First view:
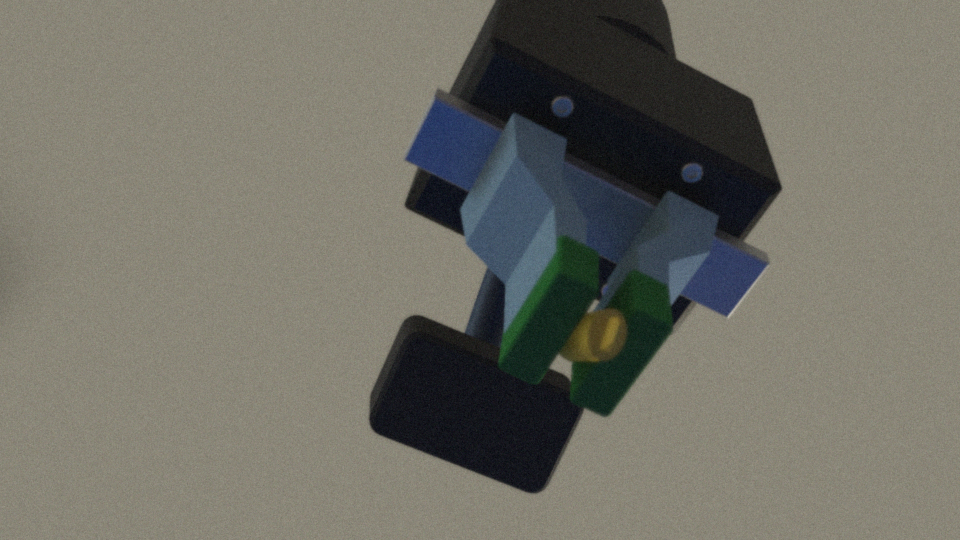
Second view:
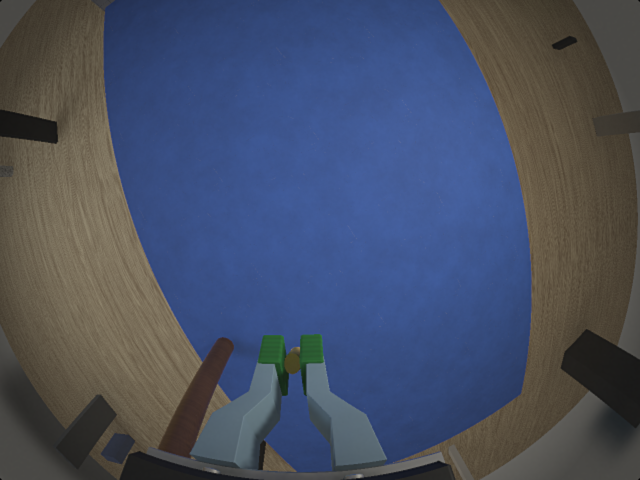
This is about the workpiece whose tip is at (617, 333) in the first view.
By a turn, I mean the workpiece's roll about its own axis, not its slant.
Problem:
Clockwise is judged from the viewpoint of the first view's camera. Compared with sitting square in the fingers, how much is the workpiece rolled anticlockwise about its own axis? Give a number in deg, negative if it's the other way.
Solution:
5
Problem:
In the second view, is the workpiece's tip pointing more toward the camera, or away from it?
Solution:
Away
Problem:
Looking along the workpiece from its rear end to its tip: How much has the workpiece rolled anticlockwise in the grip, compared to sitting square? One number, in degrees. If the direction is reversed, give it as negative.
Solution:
-5
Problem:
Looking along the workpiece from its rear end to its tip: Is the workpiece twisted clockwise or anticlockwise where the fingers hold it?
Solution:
Clockwise
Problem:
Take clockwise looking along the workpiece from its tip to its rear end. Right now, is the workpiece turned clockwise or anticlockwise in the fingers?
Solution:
Anticlockwise
